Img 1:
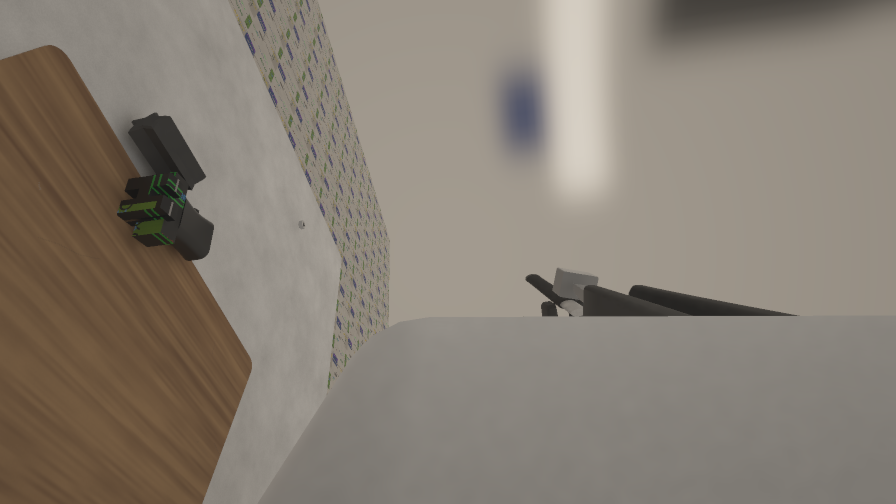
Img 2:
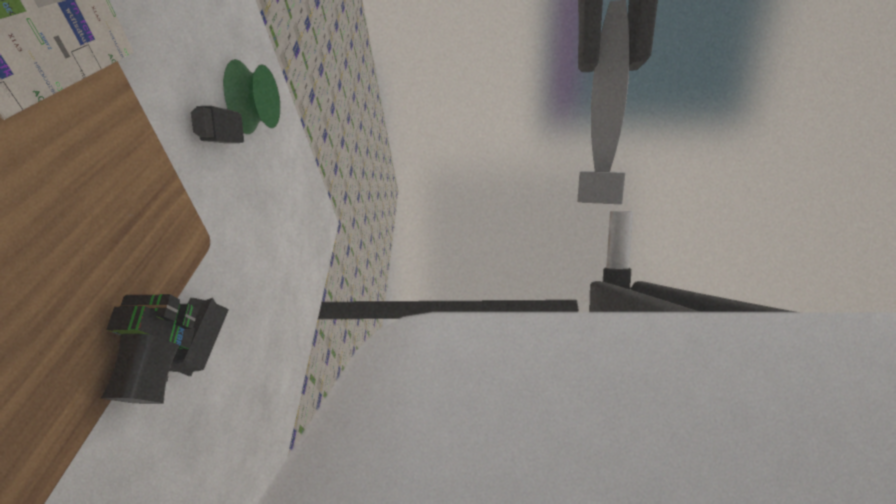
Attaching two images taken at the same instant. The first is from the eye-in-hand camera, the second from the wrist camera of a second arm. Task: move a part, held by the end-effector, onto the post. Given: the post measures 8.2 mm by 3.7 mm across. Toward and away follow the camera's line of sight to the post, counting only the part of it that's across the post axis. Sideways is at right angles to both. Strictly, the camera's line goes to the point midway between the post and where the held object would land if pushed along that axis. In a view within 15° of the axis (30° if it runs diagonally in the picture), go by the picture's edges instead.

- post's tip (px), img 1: (579, 312)
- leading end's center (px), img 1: (570, 281)
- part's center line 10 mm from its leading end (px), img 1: (577, 286)
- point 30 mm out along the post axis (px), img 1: (601, 328)
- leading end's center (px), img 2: (599, 202)
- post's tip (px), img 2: (621, 211)
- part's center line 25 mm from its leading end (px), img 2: (605, 135)
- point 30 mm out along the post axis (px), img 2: (627, 122)
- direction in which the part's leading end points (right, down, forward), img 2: [-0.02, 0.98, 0.22]
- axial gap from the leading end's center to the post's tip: 2.2 mm
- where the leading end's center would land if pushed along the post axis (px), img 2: (599, 207)
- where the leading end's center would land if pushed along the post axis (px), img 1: (569, 281)
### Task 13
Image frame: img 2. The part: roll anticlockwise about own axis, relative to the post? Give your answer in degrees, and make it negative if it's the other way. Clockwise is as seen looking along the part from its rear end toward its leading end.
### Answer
-20
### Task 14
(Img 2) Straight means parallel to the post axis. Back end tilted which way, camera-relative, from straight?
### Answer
Toward the camera.
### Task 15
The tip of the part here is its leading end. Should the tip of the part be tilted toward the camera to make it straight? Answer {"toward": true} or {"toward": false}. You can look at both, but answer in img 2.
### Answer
{"toward": true}
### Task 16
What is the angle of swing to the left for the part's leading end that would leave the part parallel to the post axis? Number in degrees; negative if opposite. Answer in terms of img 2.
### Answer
-2
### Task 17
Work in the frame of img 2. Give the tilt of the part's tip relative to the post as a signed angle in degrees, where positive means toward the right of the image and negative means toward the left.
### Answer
-2°
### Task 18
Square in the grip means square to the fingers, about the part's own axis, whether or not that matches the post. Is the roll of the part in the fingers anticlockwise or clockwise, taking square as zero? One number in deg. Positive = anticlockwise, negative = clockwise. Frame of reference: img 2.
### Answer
-10
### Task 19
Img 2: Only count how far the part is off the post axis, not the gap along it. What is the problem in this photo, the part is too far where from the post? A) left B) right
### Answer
A
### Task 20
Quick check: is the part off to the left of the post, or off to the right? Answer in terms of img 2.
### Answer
It's off to the left.
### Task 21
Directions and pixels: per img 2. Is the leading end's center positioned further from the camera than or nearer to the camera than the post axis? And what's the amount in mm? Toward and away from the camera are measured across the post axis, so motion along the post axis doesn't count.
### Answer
13.9 mm further
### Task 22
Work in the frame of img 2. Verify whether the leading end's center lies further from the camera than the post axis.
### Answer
yes
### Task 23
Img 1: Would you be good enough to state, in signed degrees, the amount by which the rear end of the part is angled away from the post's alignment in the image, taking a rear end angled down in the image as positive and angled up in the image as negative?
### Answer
+2°
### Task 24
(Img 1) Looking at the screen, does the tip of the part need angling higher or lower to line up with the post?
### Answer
Lower
